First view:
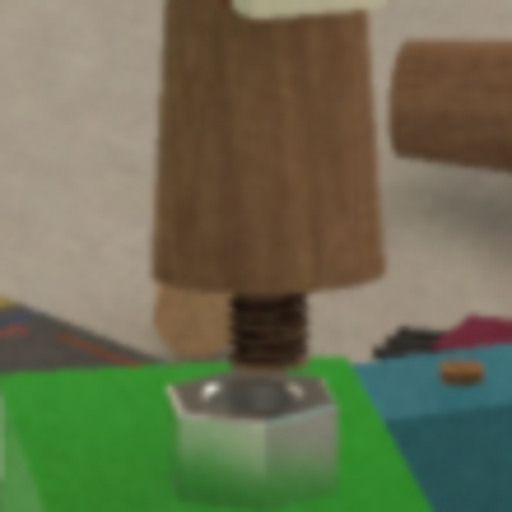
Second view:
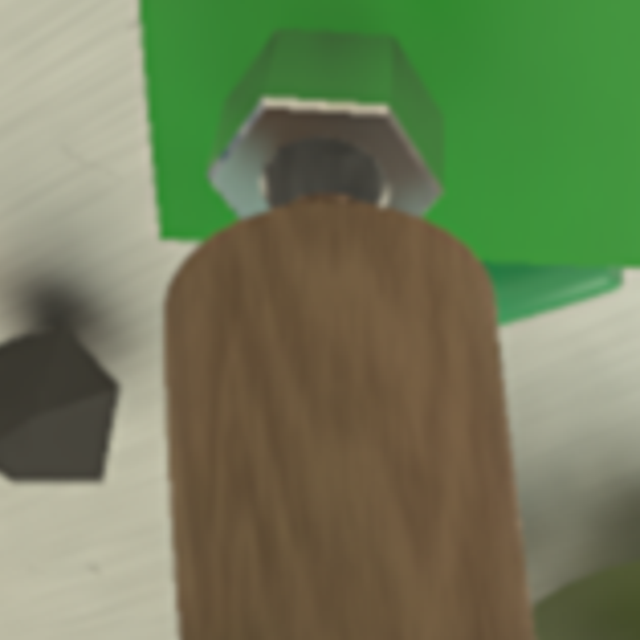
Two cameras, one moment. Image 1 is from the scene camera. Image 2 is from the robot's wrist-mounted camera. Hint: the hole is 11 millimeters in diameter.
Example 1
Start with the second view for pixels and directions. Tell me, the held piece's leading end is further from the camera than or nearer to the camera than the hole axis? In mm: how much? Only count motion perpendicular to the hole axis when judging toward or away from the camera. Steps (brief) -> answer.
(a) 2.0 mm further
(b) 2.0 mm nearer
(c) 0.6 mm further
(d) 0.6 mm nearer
The second view: tip at x=323, y=230, hole at x=324, y=187
The first view: tip at x=269, y=364, hole at x=252, y=394
Let g be the gap along the axis, d the offset away from the second view's camera, and s the offset to the right in the second view
s ≈ 0.4 mm
In the second view it looks 3.8 mm out along the axis: 0.67 g + 0.74 d = 3.8
In the first view it looks 3.5 mm out along the axis: 0.95 g + 0.02 d + 0.31 s = 3.5
Solving: g = 3.5 mm, d = 2.0 mm
Answer: a
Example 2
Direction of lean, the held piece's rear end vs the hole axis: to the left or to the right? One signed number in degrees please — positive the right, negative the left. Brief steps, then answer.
Tip at x=323, y=230
30 mm back along its center line: x=344, y=515
If it were straight, that would be at x=296, y=513
The difference has a component of 48.7 px to the right
At about 13.72 px/mm, that's 48.7 / 13.72 = 3.5 mm
Its rear end leans asin(3.5 / 30) = 7° that way, so its tip points to the left
Answer: 7
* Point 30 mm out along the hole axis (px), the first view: x=252, y=150
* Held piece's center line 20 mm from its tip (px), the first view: x=267, y=197
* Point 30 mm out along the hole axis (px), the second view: x=295, y=458
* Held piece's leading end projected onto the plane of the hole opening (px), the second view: x=326, y=204
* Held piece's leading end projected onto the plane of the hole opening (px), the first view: x=269, y=393
